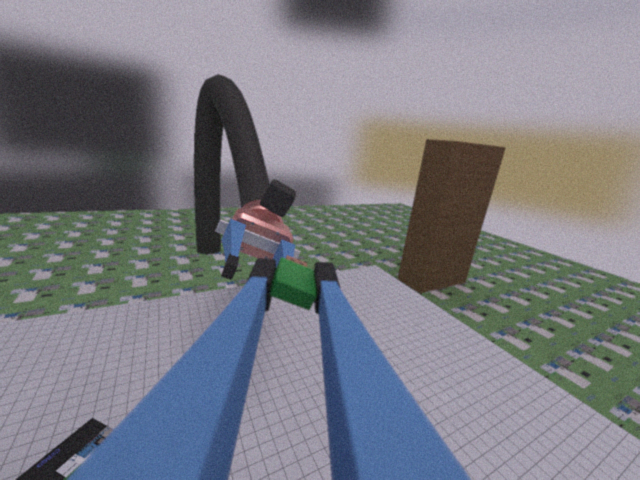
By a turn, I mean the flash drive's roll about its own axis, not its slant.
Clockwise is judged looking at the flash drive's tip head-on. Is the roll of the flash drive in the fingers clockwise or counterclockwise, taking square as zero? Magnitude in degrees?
Counterclockwise, 19 degrees
